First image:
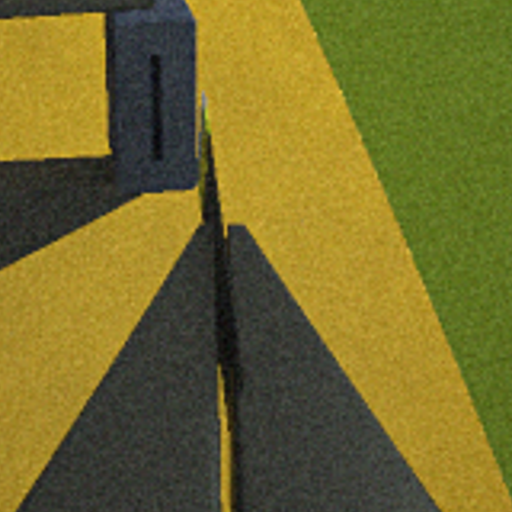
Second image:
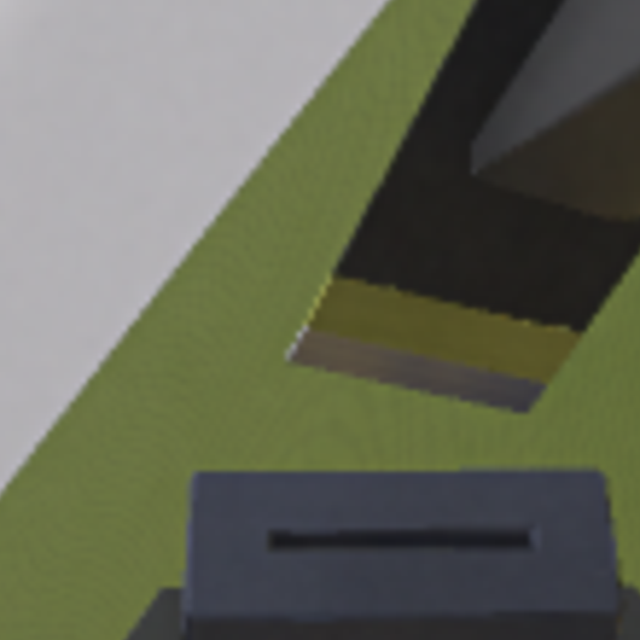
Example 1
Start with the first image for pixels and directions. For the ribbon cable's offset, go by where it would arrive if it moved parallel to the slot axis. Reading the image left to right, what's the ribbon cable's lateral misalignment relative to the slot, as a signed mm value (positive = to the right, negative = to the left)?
+5.5 mm
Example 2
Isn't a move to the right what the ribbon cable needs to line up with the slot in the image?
No
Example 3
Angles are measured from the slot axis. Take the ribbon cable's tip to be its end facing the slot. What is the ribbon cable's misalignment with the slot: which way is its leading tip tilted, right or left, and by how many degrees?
Right, 10 degrees
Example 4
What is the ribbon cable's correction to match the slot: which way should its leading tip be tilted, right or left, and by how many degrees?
Left, 10 degrees
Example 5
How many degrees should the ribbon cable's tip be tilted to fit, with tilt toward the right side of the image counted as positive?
-10°
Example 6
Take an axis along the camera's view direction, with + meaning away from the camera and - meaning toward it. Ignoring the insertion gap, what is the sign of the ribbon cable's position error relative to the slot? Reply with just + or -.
+
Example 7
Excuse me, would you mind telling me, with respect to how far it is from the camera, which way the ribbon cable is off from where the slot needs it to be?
Too far from the camera
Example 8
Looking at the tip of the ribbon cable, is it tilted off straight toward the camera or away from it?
Toward
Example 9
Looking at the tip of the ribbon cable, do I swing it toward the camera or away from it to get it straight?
Away
